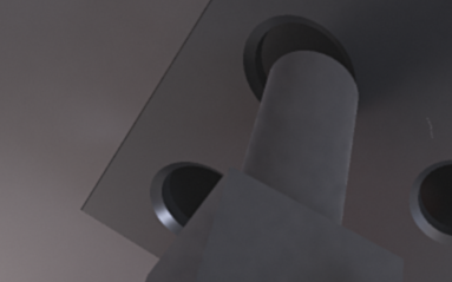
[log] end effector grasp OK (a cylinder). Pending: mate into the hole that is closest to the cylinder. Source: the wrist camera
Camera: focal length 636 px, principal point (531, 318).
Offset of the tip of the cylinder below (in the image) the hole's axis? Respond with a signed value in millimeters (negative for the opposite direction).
2.4
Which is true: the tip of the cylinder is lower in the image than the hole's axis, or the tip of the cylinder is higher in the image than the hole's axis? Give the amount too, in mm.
2.4 mm lower
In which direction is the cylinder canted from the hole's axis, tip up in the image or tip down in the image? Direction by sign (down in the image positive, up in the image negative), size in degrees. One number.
-15
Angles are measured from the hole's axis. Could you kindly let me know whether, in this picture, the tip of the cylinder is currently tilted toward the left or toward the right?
The tip is tilted toward the left.
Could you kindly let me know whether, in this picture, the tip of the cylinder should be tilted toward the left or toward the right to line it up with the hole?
The tip should be tilted toward the right.
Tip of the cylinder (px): (314, 91)
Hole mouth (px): (300, 74)
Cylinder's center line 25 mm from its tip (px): (299, 160)
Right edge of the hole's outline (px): (346, 74)
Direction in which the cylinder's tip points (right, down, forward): [-0.09, -0.79, 0.61]
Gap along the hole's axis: 4.4 mm
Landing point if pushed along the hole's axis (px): (319, 84)
